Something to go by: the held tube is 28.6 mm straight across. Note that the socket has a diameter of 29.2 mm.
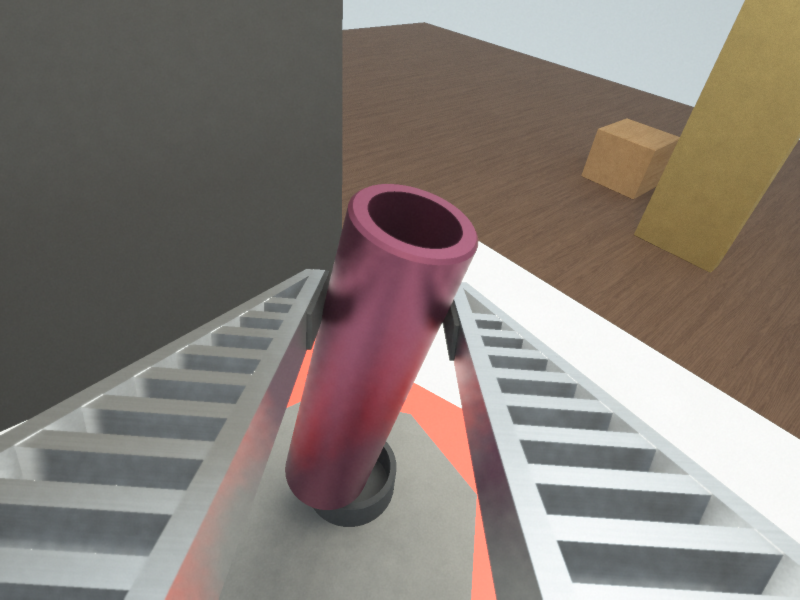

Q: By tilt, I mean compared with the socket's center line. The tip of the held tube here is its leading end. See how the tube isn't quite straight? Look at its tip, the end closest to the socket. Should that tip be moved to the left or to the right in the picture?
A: Right
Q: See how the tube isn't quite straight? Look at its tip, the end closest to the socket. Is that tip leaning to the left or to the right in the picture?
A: Left
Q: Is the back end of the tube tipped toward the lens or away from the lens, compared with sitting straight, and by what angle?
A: Toward the lens, 2°
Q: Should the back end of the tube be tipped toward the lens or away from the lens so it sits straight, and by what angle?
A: Away from the lens, 2°
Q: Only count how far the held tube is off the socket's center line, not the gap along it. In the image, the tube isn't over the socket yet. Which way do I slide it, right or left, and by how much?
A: Right, 8.8 mm
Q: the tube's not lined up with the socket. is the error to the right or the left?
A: to the left
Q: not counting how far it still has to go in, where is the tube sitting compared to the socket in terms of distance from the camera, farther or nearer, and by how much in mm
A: nearer, 6.6 mm
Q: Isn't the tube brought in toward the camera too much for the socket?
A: Yes
